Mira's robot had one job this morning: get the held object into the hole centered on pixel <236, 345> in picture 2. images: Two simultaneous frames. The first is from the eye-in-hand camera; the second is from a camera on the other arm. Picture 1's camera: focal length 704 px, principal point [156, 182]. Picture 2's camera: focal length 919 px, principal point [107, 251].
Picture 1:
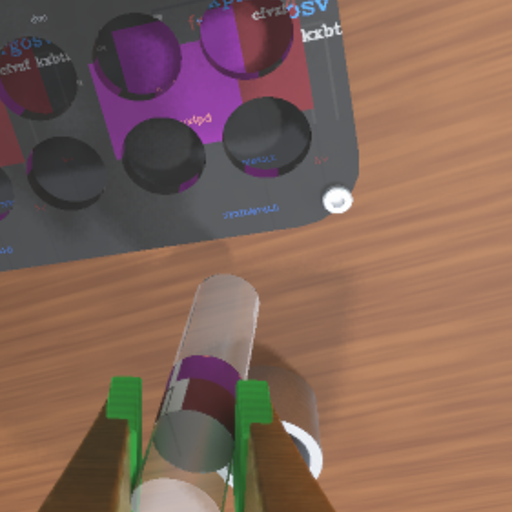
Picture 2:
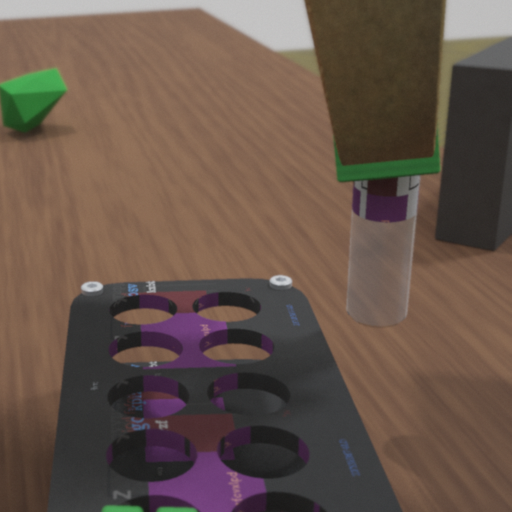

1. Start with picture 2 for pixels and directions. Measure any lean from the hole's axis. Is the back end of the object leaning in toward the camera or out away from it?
toward

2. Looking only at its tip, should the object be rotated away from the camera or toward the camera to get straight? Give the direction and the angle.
Toward the camera, 5.9°

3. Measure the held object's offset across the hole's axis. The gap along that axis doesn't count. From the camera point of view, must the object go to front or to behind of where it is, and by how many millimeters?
To front, 13.4 mm

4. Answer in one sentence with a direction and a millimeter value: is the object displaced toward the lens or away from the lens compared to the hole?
It is displaced 13.4 mm away from the lens.

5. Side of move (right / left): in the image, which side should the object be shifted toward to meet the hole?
Left

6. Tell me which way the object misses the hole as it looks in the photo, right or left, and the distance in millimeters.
Right, 31.8 millimeters

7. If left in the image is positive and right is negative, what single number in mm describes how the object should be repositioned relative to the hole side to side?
+31.8 mm
